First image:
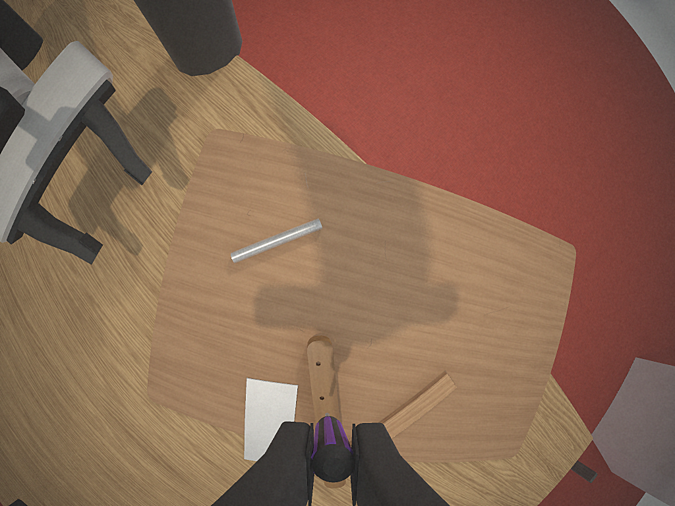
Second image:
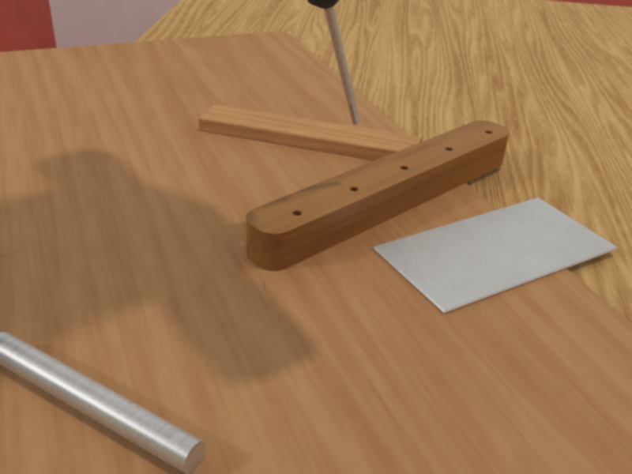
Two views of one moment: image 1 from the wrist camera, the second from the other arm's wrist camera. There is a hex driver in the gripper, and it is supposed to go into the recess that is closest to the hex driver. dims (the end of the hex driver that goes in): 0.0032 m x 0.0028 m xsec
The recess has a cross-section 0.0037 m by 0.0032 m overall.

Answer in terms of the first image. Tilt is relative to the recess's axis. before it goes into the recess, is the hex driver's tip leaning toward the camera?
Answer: no
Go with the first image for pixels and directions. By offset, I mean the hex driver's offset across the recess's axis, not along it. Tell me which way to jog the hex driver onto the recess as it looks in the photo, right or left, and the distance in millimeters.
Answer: Left, 2 millimeters
